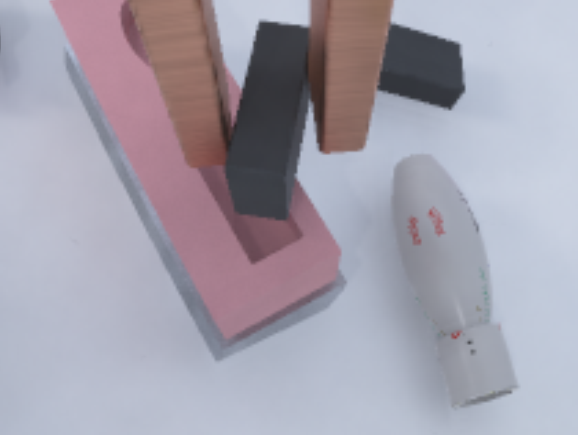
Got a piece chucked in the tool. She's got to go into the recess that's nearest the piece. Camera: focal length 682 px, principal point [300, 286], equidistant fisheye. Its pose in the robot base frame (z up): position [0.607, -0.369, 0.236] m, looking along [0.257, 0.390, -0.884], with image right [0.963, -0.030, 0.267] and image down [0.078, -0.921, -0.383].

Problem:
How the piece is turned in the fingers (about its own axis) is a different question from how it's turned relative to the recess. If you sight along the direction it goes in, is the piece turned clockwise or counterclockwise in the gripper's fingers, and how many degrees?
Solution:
Clockwise, 16 degrees
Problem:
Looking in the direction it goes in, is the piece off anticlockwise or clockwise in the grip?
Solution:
clockwise
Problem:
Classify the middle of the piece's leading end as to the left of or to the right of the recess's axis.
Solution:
Right
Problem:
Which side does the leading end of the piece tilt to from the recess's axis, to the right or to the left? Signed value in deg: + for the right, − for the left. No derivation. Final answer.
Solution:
0
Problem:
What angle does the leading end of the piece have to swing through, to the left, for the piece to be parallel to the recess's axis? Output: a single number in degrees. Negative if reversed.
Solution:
0
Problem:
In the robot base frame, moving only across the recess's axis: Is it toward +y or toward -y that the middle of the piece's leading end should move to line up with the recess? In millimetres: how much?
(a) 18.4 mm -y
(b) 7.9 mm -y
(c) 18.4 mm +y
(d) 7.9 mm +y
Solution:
b
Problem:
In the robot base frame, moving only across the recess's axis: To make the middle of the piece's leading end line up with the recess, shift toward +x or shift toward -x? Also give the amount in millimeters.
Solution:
8.5 mm -x
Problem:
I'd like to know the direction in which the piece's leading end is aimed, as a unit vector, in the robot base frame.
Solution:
[0.27, 0.15, -0.95]
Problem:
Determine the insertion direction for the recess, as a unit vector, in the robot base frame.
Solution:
[0.27, 0.15, -0.95]
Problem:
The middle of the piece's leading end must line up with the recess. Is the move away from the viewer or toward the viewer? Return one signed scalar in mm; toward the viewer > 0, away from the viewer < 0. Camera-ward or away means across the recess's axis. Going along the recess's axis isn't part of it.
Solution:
6.9
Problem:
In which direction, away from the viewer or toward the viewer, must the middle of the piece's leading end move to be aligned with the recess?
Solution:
Toward
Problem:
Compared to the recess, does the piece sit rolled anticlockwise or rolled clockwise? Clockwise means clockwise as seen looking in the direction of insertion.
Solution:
Clockwise
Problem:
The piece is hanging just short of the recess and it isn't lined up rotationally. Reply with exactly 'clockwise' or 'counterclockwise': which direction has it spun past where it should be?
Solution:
clockwise
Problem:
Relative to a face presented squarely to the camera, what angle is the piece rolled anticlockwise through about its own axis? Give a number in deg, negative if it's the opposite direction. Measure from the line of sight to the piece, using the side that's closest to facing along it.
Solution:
-14
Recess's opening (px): [239, 185]
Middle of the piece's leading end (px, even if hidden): [275, 148]
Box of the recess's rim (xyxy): [179, 112, 304, 265]
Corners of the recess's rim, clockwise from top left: [179, 137], [229, 112], [304, 236], [252, 265]
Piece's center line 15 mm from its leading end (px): [273, 119]
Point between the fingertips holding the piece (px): [272, 118]
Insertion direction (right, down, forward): [0.00, 0.25, 0.97]
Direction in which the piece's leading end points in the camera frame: [0.00, 0.25, 0.97]
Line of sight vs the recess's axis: 23°
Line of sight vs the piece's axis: 26°
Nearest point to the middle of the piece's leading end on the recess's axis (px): [238, 178]
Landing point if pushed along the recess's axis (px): [276, 154]
